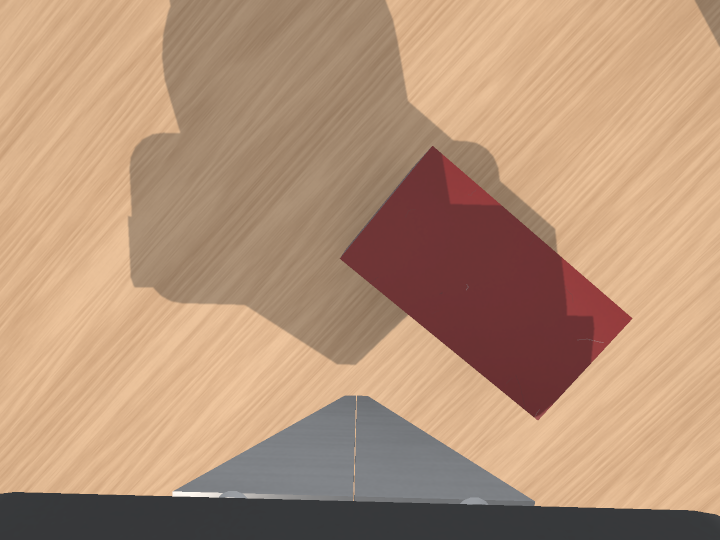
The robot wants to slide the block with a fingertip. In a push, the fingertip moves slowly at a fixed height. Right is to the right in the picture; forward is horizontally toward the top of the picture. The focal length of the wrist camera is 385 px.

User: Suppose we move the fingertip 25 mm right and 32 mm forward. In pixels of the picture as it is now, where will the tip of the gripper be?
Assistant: (453, 304)

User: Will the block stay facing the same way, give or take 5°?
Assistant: Yes

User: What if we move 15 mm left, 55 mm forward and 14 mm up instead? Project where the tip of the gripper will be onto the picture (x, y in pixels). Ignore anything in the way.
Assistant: (286, 210)

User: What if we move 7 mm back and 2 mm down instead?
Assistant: (355, 441)
